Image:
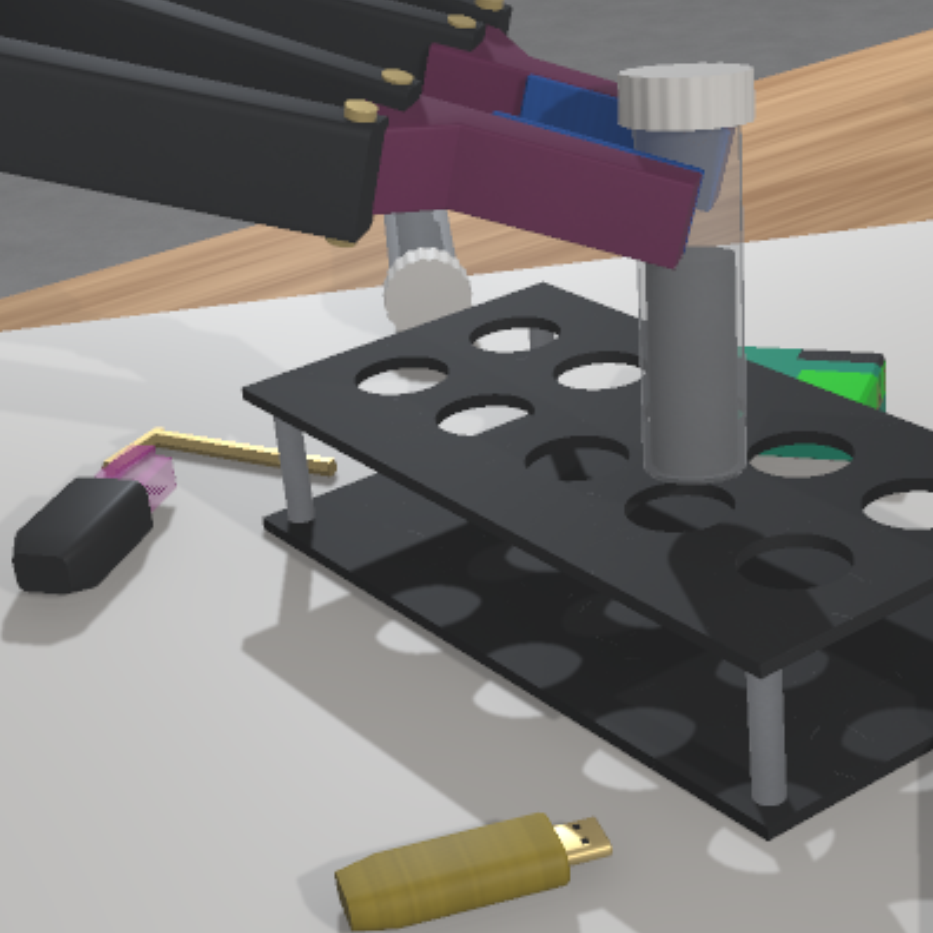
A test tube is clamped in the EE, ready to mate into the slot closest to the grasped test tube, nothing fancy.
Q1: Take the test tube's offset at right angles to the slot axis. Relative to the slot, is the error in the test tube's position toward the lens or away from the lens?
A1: Toward the lens

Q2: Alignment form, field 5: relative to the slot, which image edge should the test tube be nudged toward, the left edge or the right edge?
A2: Left edge

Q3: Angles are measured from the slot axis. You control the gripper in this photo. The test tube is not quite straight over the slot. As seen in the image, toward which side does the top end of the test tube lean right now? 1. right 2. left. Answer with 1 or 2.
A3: 1

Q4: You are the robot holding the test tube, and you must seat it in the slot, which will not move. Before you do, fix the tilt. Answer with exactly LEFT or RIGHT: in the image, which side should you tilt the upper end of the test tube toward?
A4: LEFT

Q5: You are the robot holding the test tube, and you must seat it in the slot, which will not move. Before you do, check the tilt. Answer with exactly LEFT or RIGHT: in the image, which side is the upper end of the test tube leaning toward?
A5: RIGHT

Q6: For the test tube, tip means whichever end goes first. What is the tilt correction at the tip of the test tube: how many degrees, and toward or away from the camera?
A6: 9.4° away from the camera

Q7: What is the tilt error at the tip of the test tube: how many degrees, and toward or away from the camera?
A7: 9.4° toward the camera

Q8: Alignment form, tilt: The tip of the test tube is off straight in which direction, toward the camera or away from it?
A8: The tip is off straight by 9.4° toward the camera.
